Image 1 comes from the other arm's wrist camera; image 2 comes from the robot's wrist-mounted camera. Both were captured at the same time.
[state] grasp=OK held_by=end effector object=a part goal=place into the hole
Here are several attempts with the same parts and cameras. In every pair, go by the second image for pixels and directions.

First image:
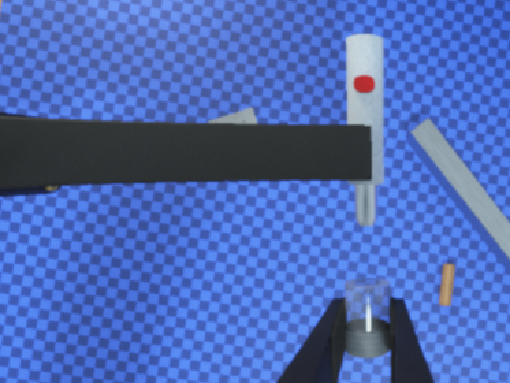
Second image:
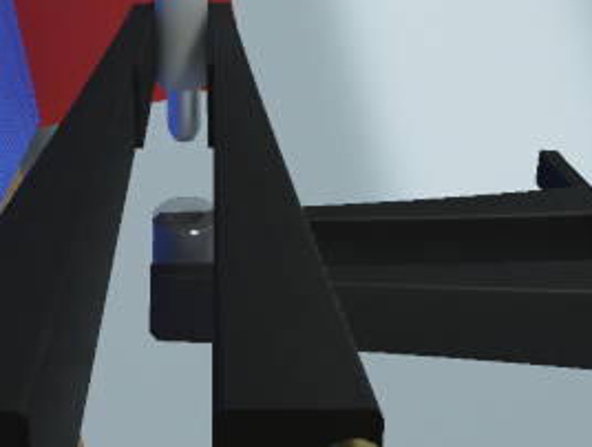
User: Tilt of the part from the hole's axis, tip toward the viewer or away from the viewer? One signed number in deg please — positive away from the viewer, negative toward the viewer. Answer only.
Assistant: 0
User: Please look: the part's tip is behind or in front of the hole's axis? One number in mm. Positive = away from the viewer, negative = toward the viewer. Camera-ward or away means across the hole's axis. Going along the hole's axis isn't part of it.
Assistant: 0
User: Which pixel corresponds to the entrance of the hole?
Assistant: (185, 213)
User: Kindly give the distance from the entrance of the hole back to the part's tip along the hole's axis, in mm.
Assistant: 19 mm

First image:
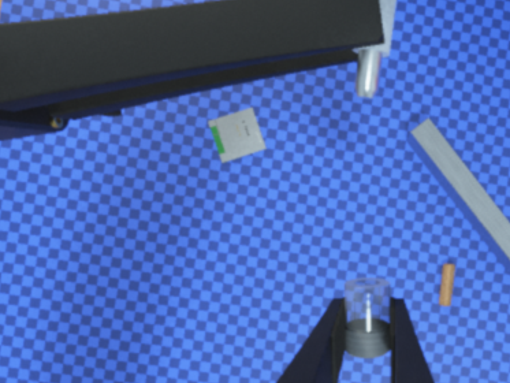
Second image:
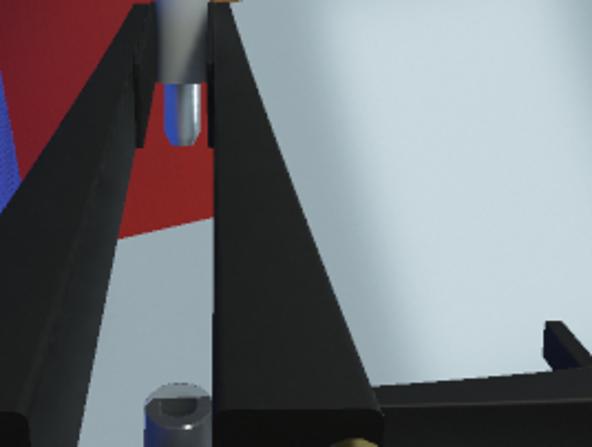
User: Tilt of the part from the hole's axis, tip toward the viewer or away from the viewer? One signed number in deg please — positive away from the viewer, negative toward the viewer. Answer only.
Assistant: -8
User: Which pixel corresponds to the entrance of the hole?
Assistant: (178, 403)
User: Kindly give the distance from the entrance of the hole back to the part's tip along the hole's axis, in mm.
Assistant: 59 mm
